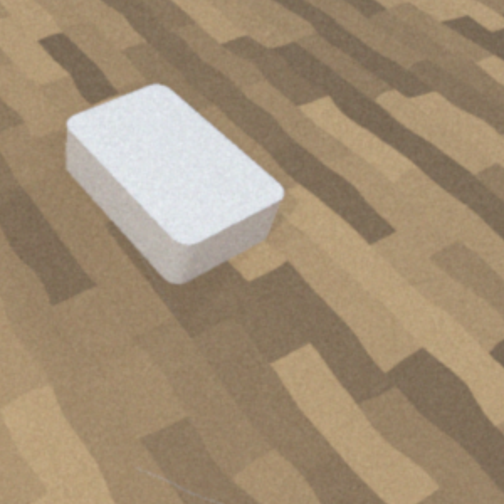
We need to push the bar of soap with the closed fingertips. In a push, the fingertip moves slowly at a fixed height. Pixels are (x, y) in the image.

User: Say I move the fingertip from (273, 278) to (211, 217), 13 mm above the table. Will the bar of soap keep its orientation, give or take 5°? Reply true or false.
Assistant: true
